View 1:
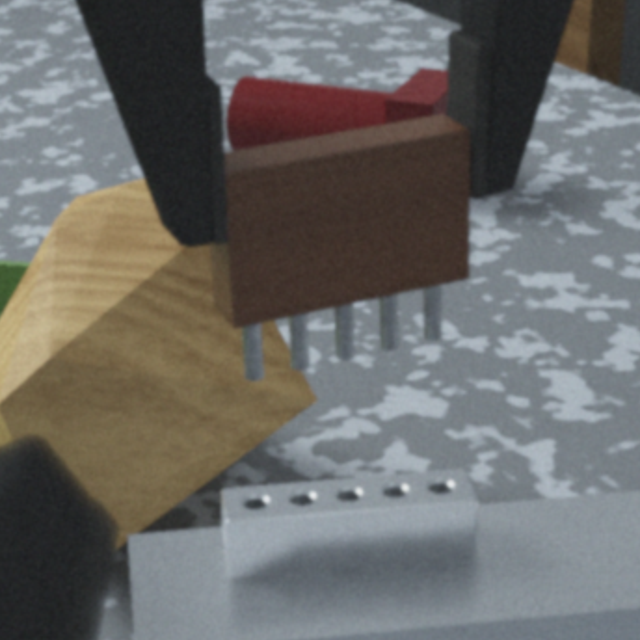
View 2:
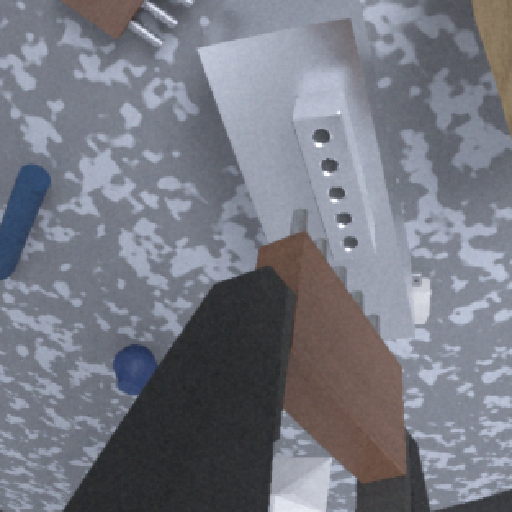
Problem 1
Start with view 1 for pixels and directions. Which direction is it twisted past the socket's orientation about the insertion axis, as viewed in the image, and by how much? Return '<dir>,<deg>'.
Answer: counterclockwise,15
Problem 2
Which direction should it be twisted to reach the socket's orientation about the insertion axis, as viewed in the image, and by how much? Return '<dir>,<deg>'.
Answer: clockwise,15
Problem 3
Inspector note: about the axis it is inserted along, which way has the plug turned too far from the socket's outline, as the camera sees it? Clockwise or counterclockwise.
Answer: counterclockwise
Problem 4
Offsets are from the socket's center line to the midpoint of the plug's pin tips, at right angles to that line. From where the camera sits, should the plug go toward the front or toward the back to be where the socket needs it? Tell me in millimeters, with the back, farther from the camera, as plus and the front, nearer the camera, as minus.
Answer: -1.6 mm
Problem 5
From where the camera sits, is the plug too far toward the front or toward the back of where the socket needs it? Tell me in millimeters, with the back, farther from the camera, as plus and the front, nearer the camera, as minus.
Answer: +1.6 mm
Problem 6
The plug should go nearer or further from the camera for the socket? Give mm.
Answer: Nearer, 1.6 mm.
